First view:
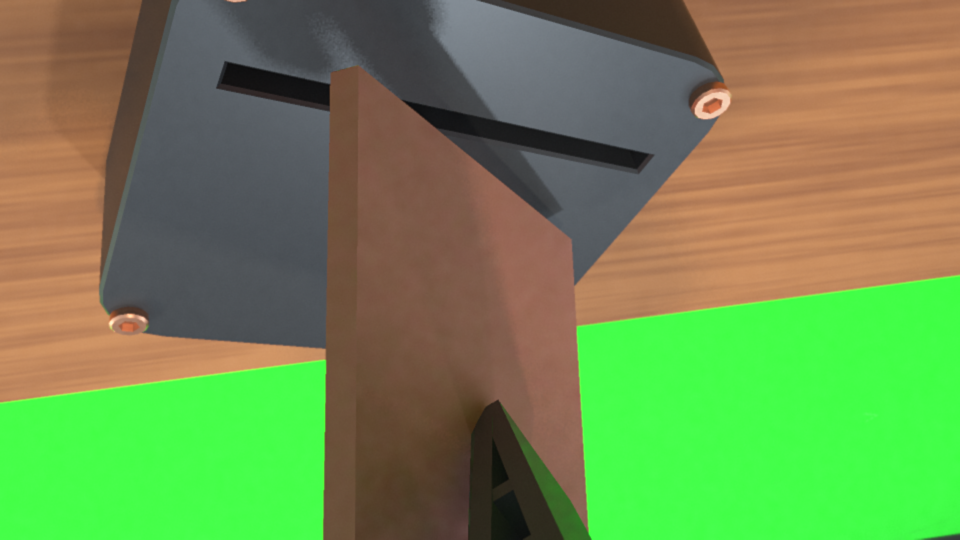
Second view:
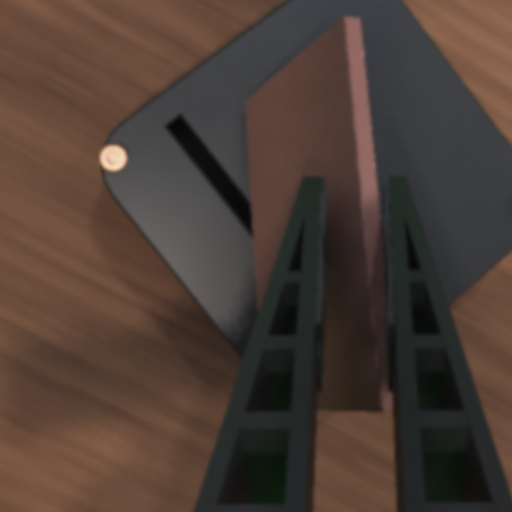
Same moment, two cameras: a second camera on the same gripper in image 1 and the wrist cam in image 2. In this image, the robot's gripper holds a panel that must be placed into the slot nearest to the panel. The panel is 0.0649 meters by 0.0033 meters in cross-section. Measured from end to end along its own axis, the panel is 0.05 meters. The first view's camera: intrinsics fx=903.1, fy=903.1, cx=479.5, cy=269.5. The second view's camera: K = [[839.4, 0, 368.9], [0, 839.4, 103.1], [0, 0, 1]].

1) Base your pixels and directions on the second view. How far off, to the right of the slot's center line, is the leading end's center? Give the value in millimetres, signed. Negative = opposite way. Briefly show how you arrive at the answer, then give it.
Leading end at (260, 246), slot at (263, 235)
Gap along the axis ≈ 11.2 mm
Pushed straight in, it lands at (256, 242)
Its miss has a component of 6.3 px left
Scale that way ≈ 4.45 px/mm
Offset = 6.3 / 4.45 = 1.4 mm
Answer: -1.4
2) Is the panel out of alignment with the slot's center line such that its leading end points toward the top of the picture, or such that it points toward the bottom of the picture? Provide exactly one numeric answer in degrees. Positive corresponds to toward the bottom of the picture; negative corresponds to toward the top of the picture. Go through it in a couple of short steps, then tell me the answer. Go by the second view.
Leading end at (260, 246)
30 mm back along its center line: (320, 222)
If it were straight, that would be at (273, 263)
The difference has a component of 39.6 px toward the top of the picture
At about 5.6 px/mm, that's 39.6 / 5.6 = 7.1 mm
Its rear end leans asin(7.1 / 30) = 14° that way, so its leading end points toward the bottom of the picture
Answer: 14
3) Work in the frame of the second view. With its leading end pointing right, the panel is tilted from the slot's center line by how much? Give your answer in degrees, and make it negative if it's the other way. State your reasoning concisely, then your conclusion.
Leading end at (260, 246)
30 mm back along its center line: (320, 222)
If it were straight, that would be at (273, 263)
The difference has a component of 47.3 px right
At about 5.53 px/mm, that's 47.3 / 5.53 = 8.6 mm
Its rear end leans asin(8.6 / 30) = 17° that way, so its leading end points left
Answer: -17
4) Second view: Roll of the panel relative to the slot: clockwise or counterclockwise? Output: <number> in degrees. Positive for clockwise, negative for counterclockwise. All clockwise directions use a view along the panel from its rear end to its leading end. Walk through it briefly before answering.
Across its leading end, its midline runs from (251, 101) to (270, 408)
Matched to the slot, that would run from (165, 126) to (353, 364)
So it's rolled about 37° clockwise
Answer: 37
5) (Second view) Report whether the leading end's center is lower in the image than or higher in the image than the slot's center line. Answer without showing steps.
Lower
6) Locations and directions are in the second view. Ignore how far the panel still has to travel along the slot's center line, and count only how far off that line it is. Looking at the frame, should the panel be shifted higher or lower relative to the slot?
Higher
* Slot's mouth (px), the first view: (459, 125)
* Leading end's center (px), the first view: (479, 174)
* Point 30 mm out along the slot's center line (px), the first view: (503, 299)
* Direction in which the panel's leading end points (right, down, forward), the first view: [-0.03, -0.96, 0.27]
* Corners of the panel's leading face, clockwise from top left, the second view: (244, 100), (258, 101), (278, 407), (262, 409)
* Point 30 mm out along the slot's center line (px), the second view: (275, 249)
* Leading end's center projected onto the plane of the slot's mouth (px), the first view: (463, 114)
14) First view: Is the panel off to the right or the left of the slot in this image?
The right
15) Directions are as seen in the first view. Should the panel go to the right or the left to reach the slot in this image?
The left
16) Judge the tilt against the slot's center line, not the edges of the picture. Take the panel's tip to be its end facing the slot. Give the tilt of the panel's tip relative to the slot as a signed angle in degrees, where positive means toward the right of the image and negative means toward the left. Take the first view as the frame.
+12°
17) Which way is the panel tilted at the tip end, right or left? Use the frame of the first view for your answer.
Right
